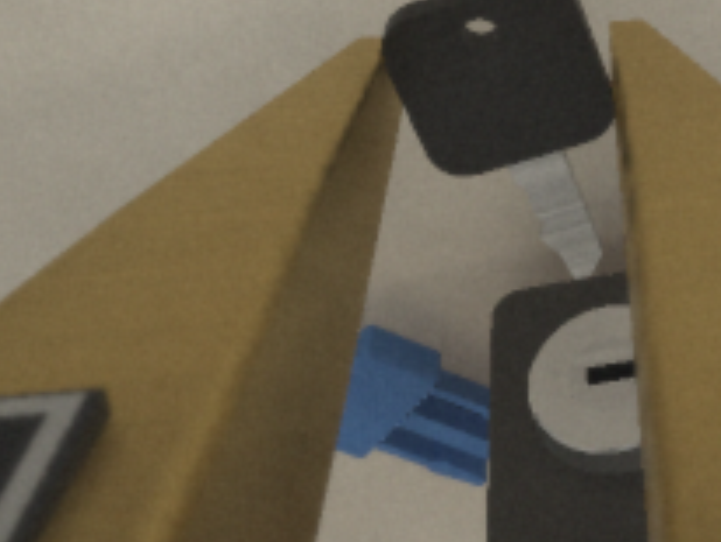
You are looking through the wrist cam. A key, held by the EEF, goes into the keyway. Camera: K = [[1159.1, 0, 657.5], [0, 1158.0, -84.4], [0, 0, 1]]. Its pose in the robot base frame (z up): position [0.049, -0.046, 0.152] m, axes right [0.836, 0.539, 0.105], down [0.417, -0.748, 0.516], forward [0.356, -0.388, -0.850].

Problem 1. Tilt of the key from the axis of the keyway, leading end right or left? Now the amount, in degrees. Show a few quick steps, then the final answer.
Leading end at x=583, y=270
30 mm back along its center line: x=507, y=91
If it were straight, that would be at x=544, y=97
The difference has a component of 34.4 px left
At about 8.46 px/mm, that's 34.4 / 8.46 = 4.1 mm
Its tail end leans asin(4.1 / 30) = 8° that way, so its leading end points right
So: 8° right
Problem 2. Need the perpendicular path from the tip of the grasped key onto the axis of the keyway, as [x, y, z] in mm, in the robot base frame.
[0.3, 0.2, -3.8]
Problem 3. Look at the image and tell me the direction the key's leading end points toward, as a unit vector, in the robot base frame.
[0.74, -0.66, 0.09]
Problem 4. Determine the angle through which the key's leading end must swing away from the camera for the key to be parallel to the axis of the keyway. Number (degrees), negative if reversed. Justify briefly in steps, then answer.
If it were straight, the key would be seen about 42° from end-on
It's seen about 49° from end-on
Its tail end leans 49 - 42 = 7° away from the camera, so its leading end points towards the camera
So: 7
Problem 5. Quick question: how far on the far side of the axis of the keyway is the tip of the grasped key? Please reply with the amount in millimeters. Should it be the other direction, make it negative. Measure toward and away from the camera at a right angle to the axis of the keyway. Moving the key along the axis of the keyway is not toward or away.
-3.7
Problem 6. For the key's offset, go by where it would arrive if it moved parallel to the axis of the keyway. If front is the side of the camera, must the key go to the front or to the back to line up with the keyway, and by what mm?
To the back, 3.7 mm.
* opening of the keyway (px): x=611, y=372
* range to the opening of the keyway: 18.3 cm
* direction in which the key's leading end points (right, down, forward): [0.27, 0.85, 0.44]
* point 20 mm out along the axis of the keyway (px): x=591, y=280
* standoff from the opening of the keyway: 26.5 mm
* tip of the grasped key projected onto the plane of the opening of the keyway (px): x=611, y=395
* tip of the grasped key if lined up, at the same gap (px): x=584, y=248
